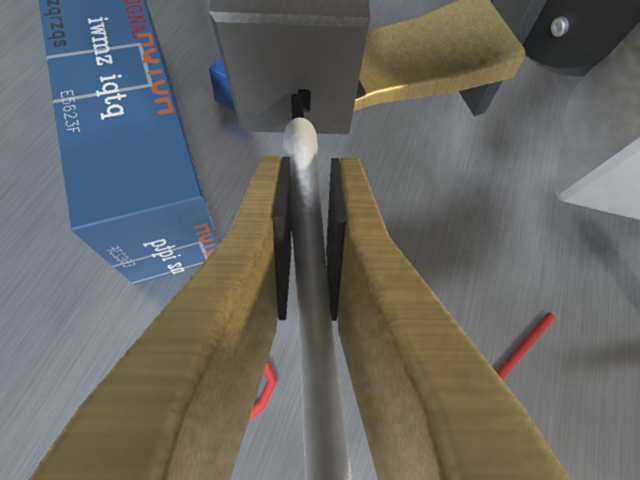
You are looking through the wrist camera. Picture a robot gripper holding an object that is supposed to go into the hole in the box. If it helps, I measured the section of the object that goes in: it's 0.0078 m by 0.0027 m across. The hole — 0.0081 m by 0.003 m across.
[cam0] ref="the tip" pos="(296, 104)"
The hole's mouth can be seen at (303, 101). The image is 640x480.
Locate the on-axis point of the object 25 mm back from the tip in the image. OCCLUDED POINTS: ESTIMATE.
(304, 198)
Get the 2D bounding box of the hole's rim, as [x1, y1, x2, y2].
[297, 89, 310, 112]
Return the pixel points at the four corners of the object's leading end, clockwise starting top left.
(290, 93), (302, 92), (302, 114), (291, 115)
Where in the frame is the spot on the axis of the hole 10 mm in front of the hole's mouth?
(303, 136)
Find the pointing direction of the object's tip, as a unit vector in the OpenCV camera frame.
[-0.09, -0.94, 0.33]
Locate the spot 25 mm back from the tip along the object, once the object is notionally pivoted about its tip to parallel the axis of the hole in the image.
(293, 198)
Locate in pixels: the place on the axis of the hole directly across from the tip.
(303, 104)
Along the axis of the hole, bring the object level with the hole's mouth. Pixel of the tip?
(296, 101)
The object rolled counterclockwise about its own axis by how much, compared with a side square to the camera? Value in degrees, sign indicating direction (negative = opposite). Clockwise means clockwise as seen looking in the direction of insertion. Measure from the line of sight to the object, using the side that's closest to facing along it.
-2
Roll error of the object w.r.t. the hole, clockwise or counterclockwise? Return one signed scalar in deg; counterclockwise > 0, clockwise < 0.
0
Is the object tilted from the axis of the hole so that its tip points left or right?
left
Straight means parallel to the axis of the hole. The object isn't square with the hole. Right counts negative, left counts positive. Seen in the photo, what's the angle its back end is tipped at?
-6°
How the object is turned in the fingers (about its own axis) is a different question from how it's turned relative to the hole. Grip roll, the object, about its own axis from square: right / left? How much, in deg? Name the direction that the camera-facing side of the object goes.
0°
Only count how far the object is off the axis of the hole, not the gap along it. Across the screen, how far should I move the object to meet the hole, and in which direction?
1.7 mm to the right
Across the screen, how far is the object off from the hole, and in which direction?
1.7 mm to the left
